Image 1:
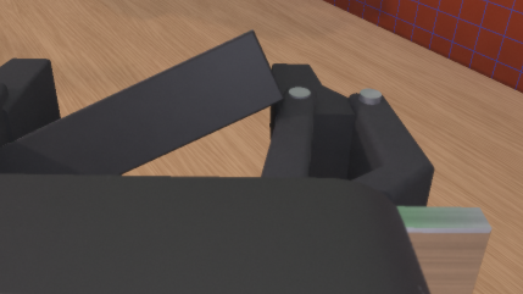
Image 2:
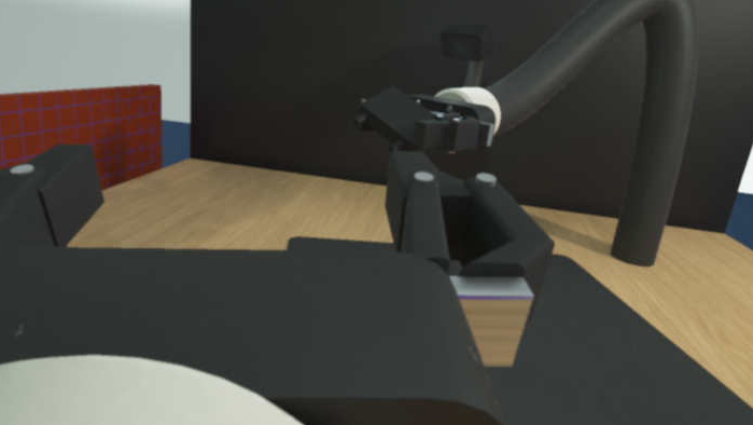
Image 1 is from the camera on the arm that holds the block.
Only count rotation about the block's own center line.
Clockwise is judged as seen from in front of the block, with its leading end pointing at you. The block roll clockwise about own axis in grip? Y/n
yes
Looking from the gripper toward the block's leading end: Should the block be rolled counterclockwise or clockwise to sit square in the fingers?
clockwise
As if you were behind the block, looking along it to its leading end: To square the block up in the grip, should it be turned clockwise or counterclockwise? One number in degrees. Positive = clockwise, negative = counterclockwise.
+26
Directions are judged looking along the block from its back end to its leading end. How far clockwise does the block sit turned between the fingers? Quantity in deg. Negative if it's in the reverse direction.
-26
